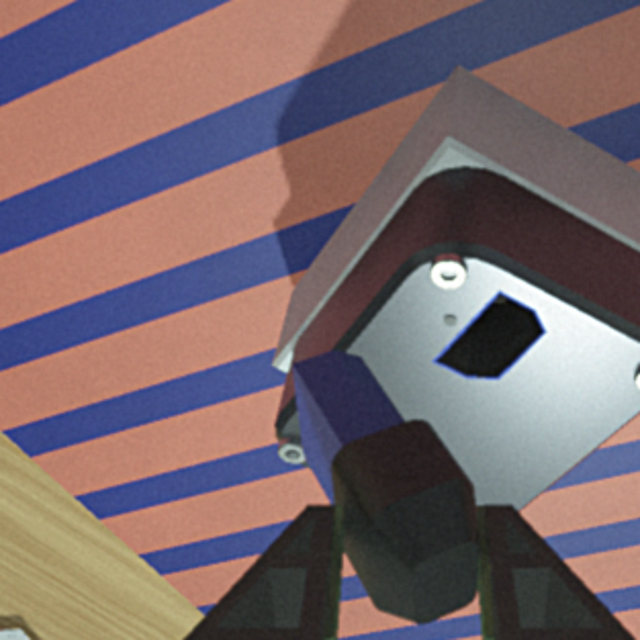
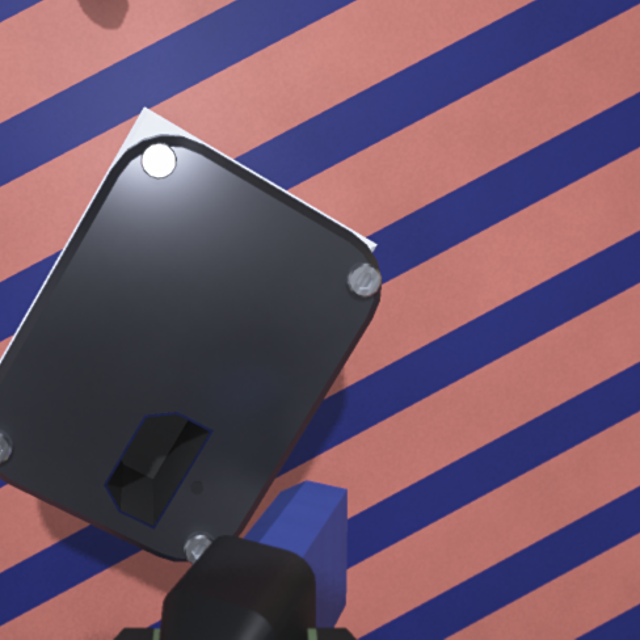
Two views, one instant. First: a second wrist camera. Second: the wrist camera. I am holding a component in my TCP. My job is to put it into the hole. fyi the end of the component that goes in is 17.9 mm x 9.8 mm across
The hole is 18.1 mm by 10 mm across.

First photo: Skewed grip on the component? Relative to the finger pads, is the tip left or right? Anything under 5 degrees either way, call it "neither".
Left
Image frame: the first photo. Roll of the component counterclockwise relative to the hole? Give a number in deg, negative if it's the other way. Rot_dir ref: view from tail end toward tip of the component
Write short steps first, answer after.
Across its tip, its midline runs from [297, 410] to [362, 388]
Matched to the hole, that would run from [300, 395] to [358, 402]
So it's rolled about 31° counterclockwise
Answer: 31
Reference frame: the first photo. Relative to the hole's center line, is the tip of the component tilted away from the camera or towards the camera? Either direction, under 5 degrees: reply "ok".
Away
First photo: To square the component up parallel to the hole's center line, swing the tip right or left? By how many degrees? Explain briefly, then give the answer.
Tip at [330, 399]
30 mm back along its center line: [426, 553]
If it were straight, that would be at [291, 585]
The difference has a component of 129.8 px right
At about 8.33 px/mm, that's 129.8 / 8.33 = 15.6 mm
Its tail end leans asin(15.6 / 30) = 31° that way, so its tip points left
Answer: Right, 31 degrees
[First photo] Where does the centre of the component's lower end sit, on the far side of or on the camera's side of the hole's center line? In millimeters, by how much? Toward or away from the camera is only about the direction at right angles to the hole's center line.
Camera's side, 2.0 mm
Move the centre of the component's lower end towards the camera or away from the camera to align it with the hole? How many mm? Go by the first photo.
Away, 2.0 mm
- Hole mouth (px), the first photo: [494, 341]
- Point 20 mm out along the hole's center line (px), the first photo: [486, 443]
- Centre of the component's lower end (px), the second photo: [314, 538]
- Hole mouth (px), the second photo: [154, 465]
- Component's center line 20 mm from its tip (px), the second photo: [254, 627]
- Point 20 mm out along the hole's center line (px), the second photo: [155, 527]
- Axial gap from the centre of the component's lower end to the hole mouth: 17.7 mm
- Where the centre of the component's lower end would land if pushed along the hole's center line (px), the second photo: [292, 482]
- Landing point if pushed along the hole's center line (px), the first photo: [348, 311]
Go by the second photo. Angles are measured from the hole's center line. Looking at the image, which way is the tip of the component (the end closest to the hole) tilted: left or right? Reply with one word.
right
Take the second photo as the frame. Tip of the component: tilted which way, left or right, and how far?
32° to the right
